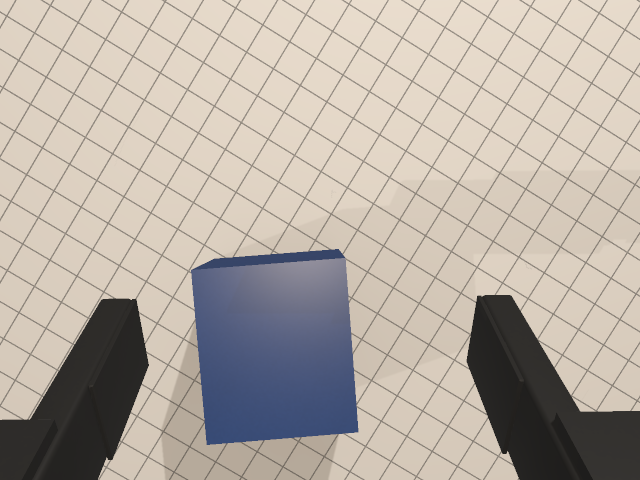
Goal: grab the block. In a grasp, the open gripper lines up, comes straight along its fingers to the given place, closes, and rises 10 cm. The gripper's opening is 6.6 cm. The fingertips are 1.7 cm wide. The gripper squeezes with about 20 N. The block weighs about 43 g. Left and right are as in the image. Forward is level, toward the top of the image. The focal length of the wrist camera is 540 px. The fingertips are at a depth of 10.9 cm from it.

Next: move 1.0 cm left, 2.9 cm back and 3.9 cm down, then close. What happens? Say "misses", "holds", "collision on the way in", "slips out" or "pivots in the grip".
holds

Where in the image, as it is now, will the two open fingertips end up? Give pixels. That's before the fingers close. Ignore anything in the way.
(151, 403) and (391, 400)

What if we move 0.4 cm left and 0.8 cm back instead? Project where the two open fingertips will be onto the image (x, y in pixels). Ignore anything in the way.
(122, 372) and (449, 367)

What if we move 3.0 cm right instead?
(292, 332) and (617, 328)
